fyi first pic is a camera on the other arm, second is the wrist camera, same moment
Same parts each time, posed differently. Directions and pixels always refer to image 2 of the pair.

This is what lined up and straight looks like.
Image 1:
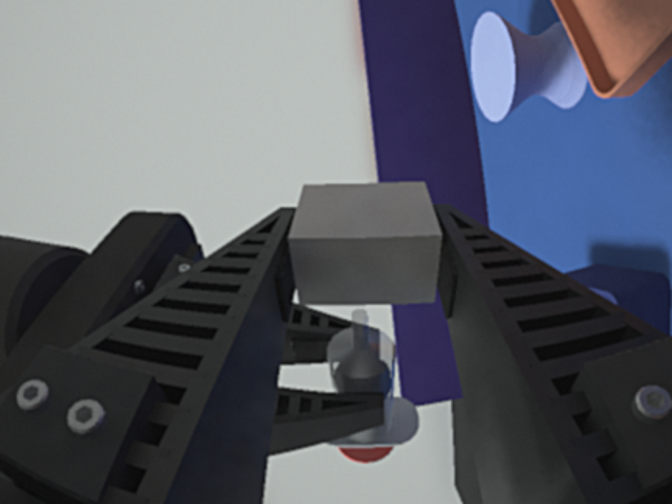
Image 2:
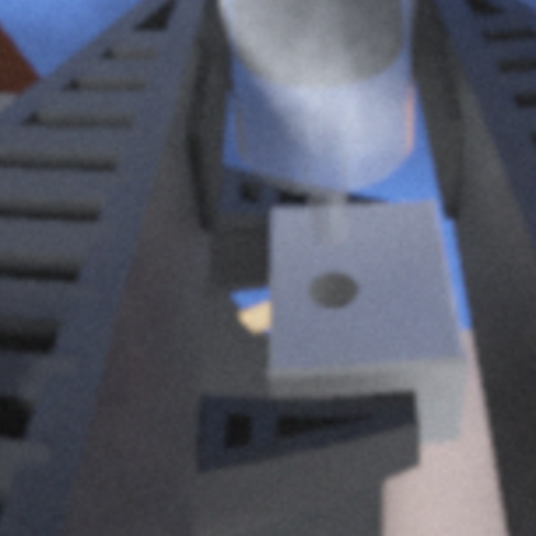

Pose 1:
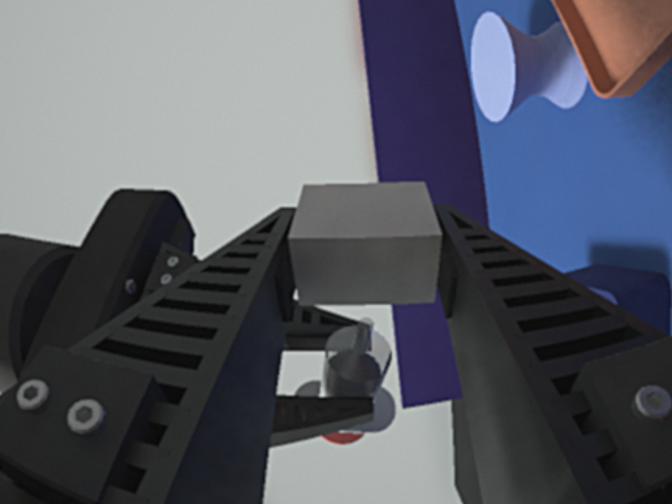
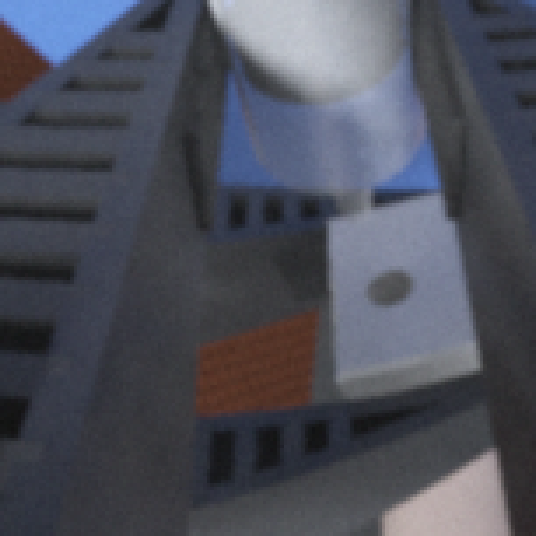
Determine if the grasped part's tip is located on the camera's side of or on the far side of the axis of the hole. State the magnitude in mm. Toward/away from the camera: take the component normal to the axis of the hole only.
1.8 mm to the far side

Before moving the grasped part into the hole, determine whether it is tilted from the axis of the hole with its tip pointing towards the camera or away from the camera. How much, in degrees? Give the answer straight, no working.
10° away
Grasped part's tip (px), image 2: (356, 212)
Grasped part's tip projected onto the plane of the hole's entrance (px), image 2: (384, 280)
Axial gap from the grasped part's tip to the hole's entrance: 14.1 mm

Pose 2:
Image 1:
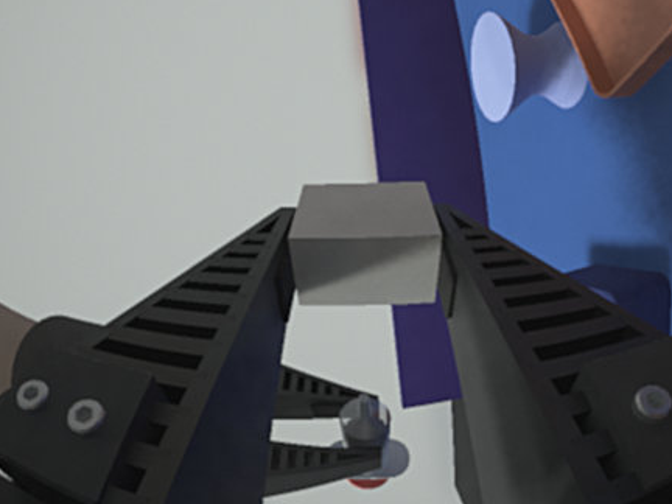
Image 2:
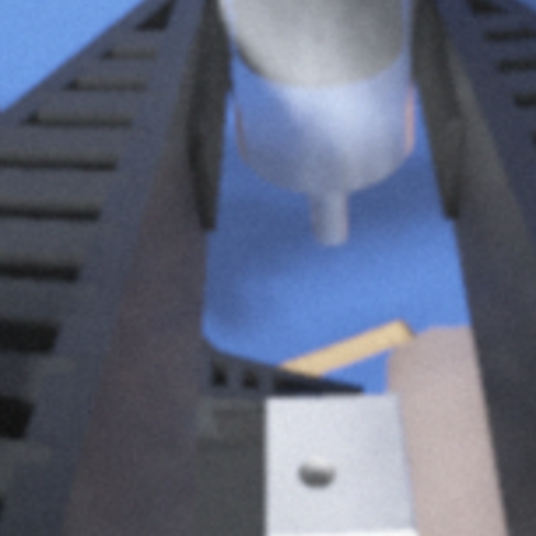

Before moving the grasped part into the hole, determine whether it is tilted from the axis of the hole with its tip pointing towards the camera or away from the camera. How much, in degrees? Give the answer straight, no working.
0°
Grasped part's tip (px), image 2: (330, 234)
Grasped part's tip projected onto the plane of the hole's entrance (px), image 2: (344, 472)
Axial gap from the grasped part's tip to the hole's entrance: 62.5 mm
